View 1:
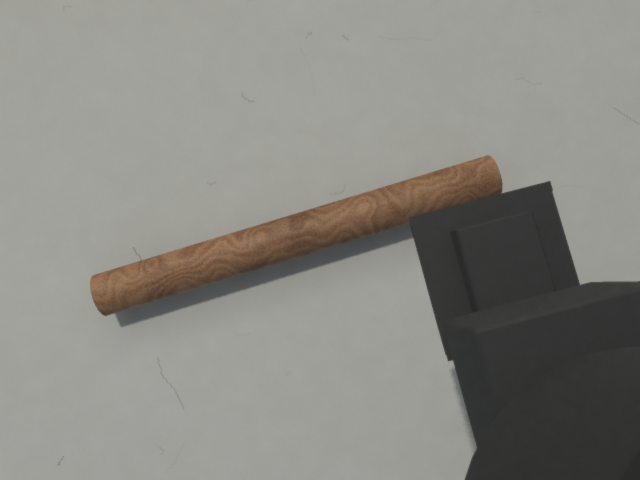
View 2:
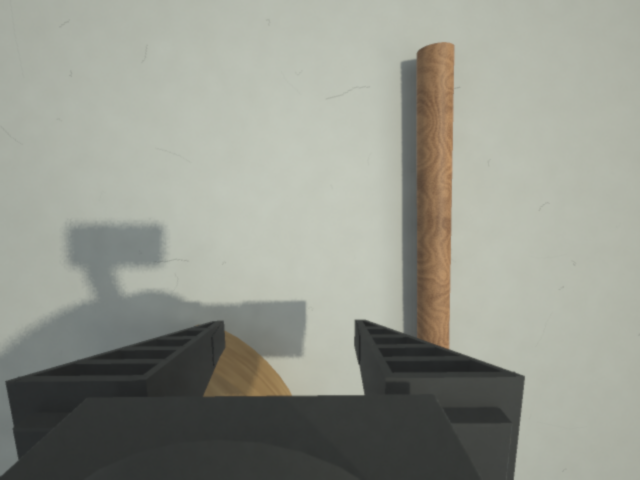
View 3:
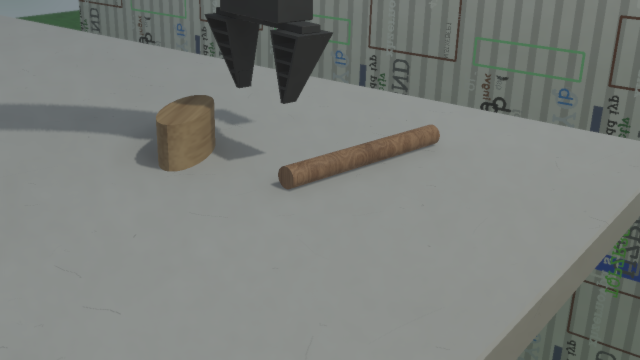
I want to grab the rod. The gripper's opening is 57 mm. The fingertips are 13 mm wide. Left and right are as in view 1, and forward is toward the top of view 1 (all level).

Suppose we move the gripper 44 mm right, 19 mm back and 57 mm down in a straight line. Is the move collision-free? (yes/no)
no
